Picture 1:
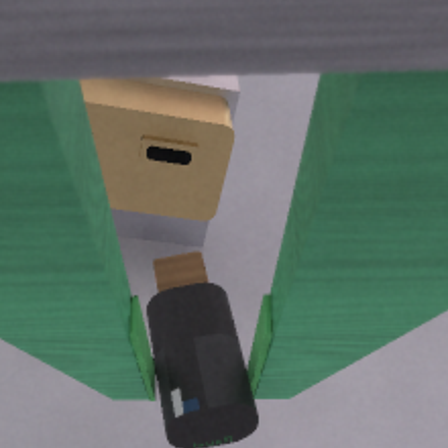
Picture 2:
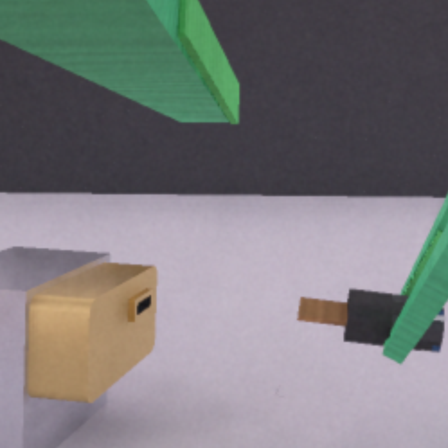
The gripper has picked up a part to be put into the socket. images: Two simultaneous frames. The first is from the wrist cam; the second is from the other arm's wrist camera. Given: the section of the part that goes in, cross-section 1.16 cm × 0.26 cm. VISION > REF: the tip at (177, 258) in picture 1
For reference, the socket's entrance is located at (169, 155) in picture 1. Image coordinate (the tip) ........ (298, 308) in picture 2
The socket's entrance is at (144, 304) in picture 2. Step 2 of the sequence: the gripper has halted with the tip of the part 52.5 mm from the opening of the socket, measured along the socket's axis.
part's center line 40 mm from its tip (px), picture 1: (206, 399)
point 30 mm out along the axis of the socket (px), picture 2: (231, 311)
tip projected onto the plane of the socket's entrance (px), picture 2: (144, 296)
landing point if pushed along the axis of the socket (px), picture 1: (170, 145)
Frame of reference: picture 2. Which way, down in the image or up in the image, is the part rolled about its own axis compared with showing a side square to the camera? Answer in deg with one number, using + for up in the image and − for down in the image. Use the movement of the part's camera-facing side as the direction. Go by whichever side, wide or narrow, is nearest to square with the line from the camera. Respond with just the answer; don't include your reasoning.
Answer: -32
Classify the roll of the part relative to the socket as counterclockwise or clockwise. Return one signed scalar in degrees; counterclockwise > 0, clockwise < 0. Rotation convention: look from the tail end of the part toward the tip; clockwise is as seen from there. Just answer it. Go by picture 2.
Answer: 17
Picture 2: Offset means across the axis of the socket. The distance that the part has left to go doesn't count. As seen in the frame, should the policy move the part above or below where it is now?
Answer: Below
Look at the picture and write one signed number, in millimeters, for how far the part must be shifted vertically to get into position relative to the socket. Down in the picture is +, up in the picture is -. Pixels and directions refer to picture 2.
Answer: +2.9 mm
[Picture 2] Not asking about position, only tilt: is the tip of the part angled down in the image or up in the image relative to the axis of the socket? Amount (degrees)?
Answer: up, 3 degrees
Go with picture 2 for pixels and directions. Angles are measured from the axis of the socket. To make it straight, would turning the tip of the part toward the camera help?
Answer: No
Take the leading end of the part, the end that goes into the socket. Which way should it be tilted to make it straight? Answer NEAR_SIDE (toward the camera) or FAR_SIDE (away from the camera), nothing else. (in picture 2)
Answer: FAR_SIDE
